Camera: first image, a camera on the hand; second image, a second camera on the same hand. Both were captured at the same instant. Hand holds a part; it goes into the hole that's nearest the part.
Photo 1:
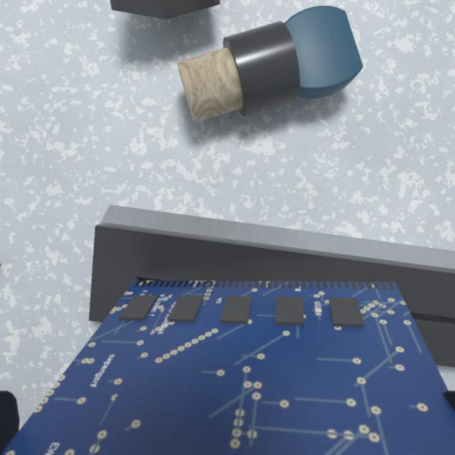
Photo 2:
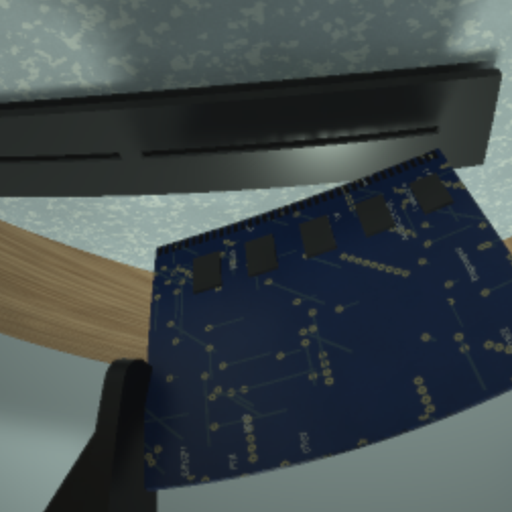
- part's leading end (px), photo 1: (256, 283)
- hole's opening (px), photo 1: (251, 295)
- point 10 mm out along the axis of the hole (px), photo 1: (253, 307)
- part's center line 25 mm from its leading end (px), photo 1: (246, 337)
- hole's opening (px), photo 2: (286, 145)
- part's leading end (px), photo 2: (295, 204)
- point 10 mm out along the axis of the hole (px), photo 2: (287, 174)
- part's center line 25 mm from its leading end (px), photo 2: (310, 273)
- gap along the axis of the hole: 13 mm
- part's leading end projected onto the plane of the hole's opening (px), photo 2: (293, 167)
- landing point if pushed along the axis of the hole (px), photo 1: (253, 270)
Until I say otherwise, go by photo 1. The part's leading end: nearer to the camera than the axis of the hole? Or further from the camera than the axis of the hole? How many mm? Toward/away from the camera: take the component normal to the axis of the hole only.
9 mm nearer
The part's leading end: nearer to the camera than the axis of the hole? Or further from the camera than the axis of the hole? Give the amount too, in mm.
9 mm nearer
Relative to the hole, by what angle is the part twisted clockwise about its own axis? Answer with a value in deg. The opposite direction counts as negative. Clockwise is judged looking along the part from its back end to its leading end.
-12
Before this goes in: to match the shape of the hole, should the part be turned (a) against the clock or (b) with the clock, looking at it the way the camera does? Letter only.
b
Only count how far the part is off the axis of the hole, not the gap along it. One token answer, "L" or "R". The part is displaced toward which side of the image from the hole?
R
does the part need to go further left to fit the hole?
yes
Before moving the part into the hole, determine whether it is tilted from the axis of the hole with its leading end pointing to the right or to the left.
right
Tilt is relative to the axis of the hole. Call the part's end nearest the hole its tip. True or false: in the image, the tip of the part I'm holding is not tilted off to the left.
True
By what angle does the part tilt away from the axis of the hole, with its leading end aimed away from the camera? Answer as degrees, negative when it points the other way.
-10
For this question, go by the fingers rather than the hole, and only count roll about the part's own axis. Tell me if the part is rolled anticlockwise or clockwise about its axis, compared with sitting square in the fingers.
anticlockwise
